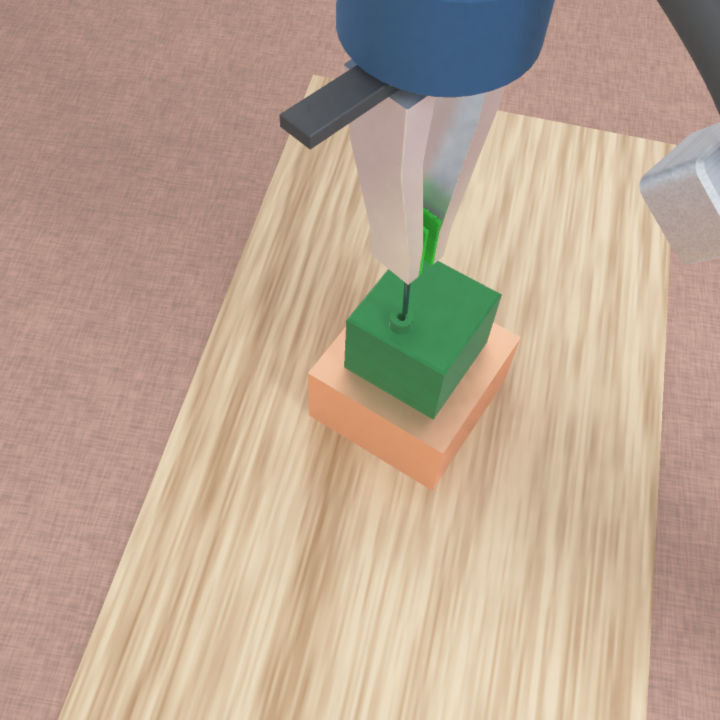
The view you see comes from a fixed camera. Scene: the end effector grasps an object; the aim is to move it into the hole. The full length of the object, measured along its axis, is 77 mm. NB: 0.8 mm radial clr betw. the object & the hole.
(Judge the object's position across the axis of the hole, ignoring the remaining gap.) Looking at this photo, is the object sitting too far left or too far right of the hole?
It's sitting too far right.

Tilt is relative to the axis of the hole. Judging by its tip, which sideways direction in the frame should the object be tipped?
Left

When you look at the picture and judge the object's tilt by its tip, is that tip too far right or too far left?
The tip is too far right.

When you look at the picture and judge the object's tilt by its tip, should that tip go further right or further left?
The tip should go further left.

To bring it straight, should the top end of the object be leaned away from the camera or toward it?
Lean it 6 degrees away from the camera.
